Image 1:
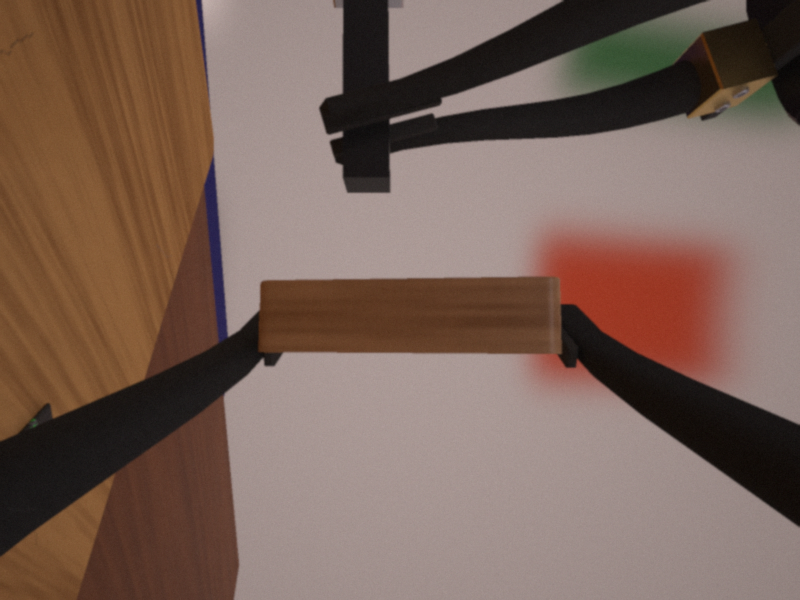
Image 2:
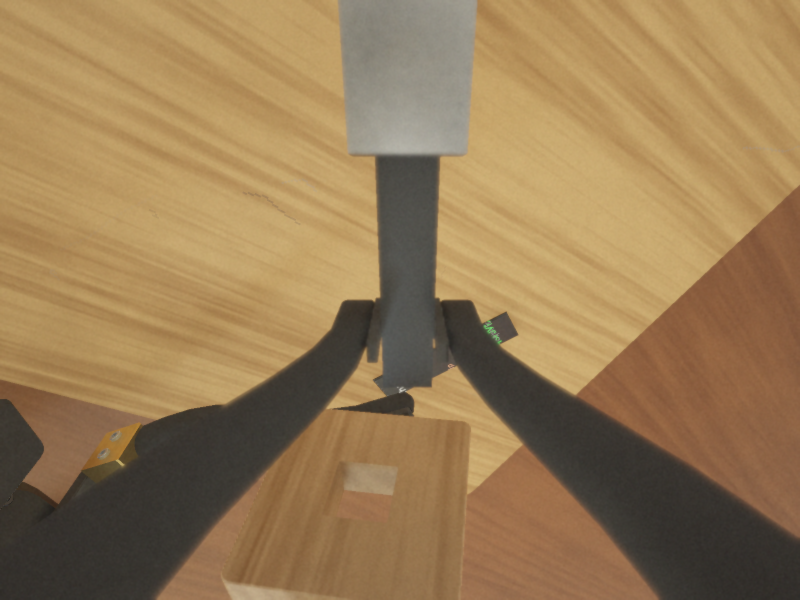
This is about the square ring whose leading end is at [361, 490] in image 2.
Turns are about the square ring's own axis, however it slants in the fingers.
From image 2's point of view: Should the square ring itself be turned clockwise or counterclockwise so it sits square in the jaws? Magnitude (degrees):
counterclockwise, 6°
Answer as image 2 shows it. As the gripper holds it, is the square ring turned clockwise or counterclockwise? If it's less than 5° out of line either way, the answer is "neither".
clockwise
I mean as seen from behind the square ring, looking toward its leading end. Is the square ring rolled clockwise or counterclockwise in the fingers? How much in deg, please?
counterclockwise, 6°
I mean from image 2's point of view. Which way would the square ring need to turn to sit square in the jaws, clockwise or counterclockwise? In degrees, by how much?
counterclockwise, 6°
